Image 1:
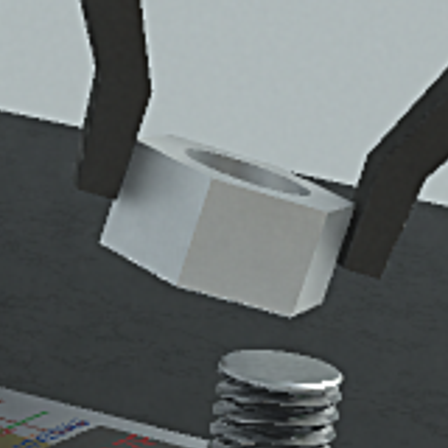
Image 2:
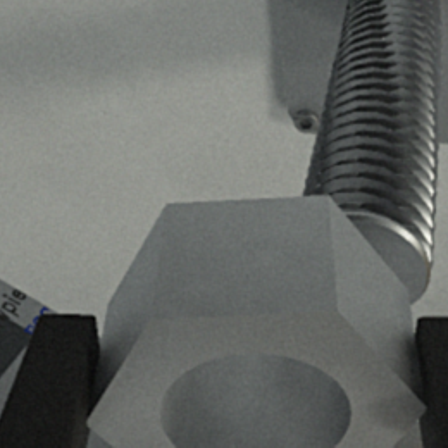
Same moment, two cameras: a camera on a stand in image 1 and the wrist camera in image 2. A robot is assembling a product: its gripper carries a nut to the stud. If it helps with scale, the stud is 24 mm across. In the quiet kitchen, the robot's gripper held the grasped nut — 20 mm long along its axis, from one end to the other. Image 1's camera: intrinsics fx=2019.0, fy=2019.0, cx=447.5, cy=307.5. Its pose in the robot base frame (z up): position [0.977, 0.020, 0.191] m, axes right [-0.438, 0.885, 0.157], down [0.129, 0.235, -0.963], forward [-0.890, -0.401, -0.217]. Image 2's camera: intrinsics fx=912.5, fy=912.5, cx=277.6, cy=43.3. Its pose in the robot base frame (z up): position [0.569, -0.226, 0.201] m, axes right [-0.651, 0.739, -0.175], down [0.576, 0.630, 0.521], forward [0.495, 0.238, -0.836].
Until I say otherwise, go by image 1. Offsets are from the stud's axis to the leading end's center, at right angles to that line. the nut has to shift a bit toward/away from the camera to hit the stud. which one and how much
toward, 4 mm

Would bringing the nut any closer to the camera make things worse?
No

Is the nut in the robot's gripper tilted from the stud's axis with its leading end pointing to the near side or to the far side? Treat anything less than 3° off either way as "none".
none

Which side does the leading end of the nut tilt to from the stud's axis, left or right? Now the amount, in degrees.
11° left

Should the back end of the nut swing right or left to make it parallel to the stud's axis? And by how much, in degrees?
11° left

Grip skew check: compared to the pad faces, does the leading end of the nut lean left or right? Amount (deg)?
0°

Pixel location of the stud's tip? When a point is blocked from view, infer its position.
(282, 366)

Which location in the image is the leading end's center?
(212, 274)

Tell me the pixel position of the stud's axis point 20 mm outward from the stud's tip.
(297, 263)

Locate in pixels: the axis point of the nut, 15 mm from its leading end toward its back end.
(238, 199)

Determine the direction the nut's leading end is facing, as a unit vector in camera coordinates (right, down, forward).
[-0.33, 0.93, 0.17]

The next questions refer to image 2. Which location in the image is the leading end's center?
(257, 295)

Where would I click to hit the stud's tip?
(359, 270)

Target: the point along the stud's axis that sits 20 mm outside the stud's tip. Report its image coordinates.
(345, 370)

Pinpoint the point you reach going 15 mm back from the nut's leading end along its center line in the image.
(256, 381)

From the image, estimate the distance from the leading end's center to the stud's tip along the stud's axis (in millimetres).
15

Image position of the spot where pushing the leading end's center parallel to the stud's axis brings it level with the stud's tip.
(274, 227)

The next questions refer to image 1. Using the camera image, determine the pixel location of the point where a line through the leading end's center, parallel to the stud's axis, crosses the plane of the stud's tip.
(202, 349)

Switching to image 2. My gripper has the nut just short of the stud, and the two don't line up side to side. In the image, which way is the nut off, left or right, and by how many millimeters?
Left, 15 mm

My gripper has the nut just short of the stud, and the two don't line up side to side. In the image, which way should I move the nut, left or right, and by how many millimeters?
Right, 15 mm

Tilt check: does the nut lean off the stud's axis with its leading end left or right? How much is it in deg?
11° left

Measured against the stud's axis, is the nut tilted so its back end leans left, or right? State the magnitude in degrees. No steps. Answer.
11° right
